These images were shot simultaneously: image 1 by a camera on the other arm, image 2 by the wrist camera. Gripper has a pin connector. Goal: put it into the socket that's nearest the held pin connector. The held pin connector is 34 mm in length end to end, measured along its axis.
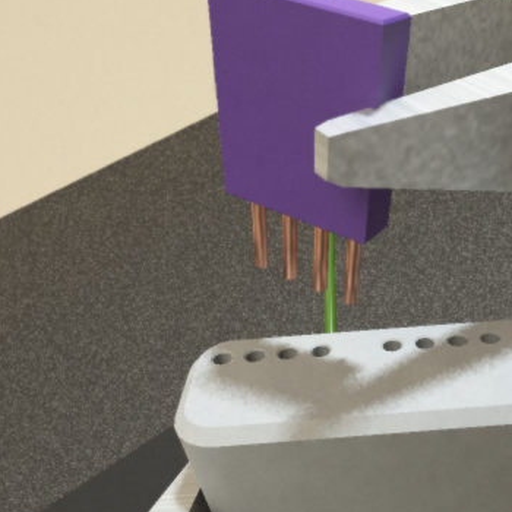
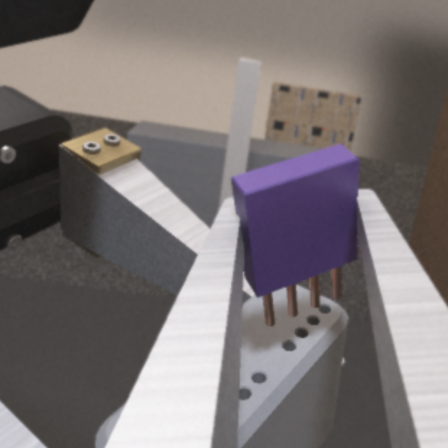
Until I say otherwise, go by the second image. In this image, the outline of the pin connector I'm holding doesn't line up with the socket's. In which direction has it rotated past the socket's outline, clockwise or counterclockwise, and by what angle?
Clockwise, 31.2°.
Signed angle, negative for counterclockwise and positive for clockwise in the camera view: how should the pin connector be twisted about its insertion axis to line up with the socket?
-31.2°
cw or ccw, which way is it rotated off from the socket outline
cw
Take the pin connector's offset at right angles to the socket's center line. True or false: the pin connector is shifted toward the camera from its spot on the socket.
True
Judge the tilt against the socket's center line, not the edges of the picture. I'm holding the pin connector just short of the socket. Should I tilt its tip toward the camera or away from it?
Toward the camera.
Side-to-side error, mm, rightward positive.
-1.1 mm
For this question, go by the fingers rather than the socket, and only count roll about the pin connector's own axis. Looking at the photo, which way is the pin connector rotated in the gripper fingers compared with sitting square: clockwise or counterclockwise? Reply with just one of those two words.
counterclockwise
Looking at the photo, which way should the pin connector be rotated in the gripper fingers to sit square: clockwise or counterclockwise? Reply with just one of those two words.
clockwise
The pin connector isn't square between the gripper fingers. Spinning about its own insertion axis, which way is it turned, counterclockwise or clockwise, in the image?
counterclockwise
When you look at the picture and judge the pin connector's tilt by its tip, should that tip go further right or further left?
The tip should go further left.
